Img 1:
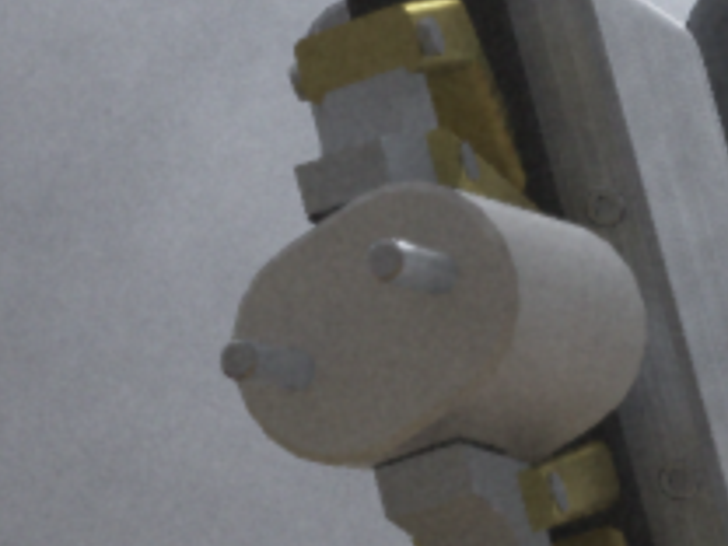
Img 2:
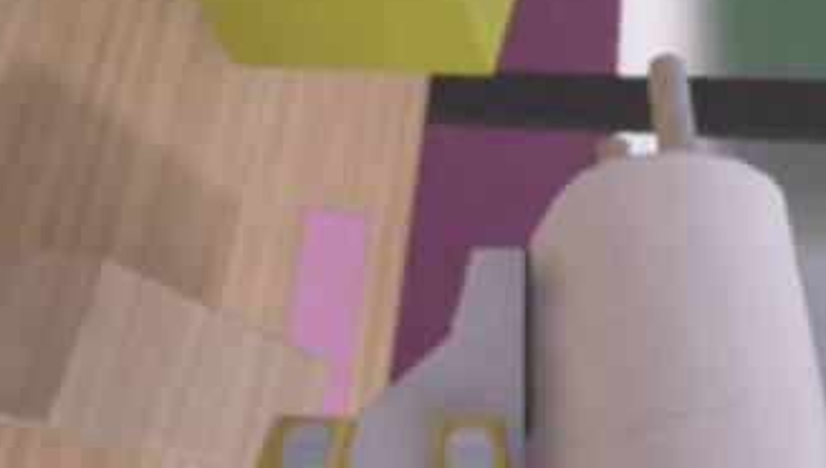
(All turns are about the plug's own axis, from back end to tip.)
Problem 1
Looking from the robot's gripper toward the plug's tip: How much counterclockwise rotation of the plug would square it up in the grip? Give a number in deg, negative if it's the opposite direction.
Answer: +14
